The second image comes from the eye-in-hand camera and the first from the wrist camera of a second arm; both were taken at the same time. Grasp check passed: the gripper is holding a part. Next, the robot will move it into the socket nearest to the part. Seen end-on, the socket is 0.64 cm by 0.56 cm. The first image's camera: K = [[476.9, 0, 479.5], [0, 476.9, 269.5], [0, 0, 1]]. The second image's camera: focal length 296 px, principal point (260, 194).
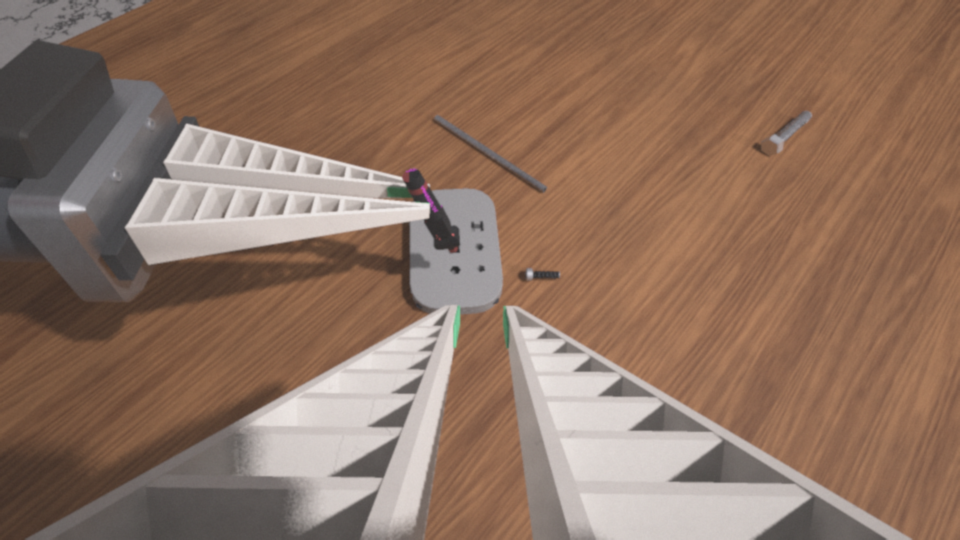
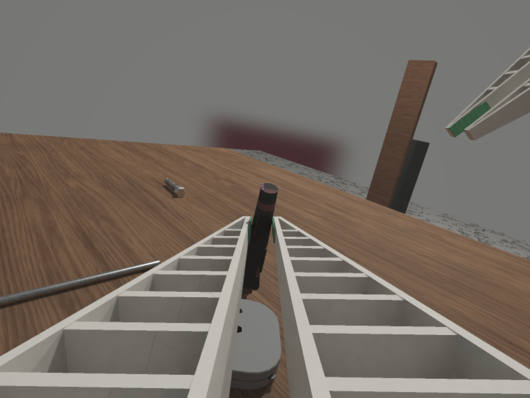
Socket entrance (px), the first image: (455, 270)
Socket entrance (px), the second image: (236, 328)
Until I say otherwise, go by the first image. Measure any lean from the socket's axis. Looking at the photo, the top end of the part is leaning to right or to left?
left
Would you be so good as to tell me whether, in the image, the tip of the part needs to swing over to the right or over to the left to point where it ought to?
It needs to swing 15° over to the left.
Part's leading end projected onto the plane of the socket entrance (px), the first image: (454, 272)
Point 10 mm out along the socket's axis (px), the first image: (454, 261)
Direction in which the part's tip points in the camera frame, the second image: [-0.17, 0.84, 0.51]
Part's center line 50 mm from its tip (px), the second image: (264, 213)
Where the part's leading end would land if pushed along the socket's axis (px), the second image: (239, 329)
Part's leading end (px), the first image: (453, 250)
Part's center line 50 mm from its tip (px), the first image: (421, 193)
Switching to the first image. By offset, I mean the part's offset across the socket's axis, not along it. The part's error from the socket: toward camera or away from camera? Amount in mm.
Toward camera, 1.3 mm.
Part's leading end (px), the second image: (247, 291)
